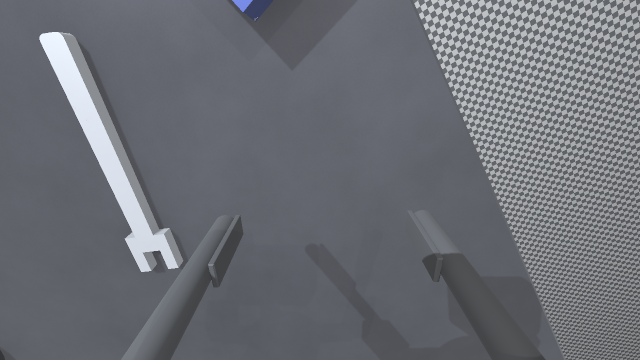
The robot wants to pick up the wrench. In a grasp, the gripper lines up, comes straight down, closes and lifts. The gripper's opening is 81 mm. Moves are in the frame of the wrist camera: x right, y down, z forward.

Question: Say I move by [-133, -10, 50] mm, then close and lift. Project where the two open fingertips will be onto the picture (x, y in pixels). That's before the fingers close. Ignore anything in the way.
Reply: [68, 197] and [186, 194]

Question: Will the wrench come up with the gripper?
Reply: Yes

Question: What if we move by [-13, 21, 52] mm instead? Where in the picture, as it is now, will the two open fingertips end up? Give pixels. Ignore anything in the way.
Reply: [246, 242] and [363, 239]

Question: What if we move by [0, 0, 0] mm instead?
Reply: [242, 224] and [405, 220]
